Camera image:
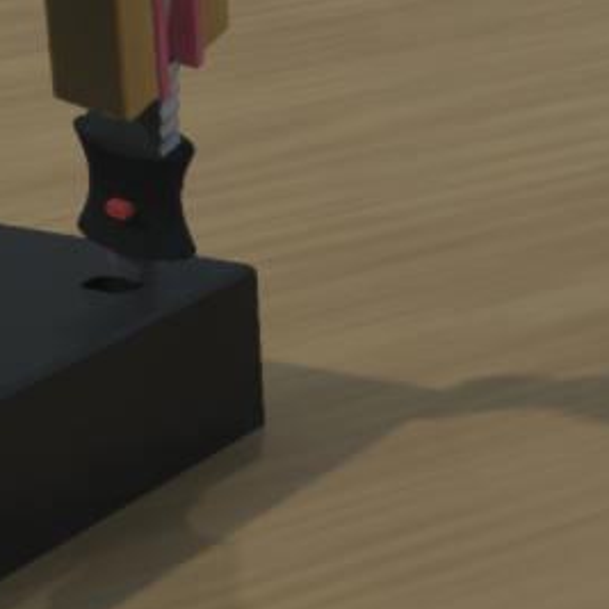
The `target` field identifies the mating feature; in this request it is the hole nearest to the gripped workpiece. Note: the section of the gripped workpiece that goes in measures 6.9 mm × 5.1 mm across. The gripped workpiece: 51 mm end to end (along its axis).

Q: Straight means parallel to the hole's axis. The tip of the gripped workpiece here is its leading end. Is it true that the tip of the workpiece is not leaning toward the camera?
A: Yes
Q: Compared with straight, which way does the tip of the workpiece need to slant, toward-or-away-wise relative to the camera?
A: Toward the camera
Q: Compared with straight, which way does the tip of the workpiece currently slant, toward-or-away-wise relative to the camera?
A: Away from the camera
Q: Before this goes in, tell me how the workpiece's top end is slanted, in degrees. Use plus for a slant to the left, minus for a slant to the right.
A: -2°
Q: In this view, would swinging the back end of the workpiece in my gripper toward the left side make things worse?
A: No
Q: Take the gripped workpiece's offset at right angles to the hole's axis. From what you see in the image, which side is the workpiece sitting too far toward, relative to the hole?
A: The right
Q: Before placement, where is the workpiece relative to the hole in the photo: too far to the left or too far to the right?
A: It's too far to the right.
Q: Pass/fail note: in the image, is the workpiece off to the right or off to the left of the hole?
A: Off to the right
